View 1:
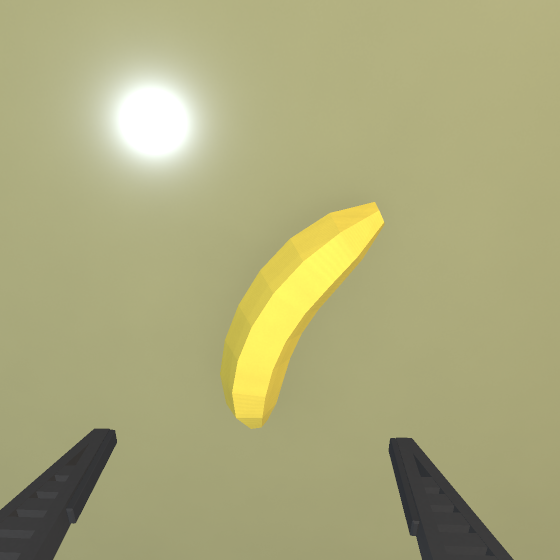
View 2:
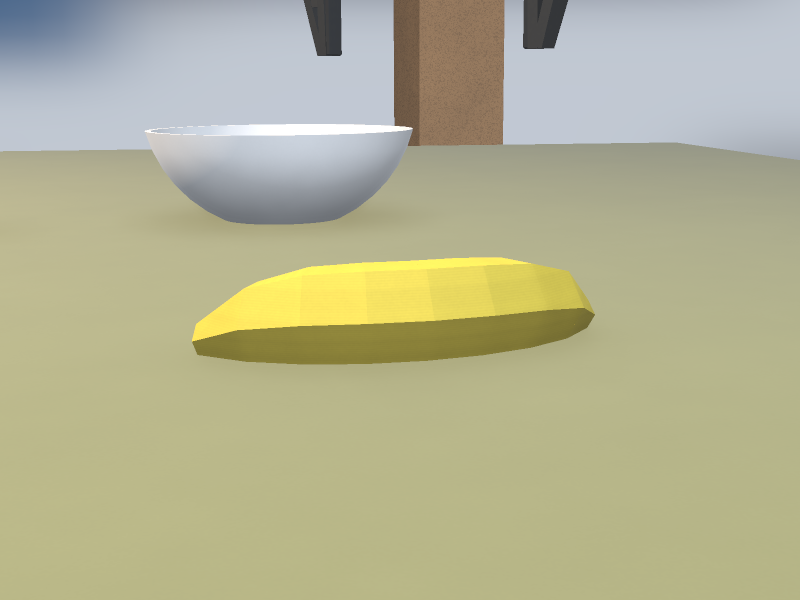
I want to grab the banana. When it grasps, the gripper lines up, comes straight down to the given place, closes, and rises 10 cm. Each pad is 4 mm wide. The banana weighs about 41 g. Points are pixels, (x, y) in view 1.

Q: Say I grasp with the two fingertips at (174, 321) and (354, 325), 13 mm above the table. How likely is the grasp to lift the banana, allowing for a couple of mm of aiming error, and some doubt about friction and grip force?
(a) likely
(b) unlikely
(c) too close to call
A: c
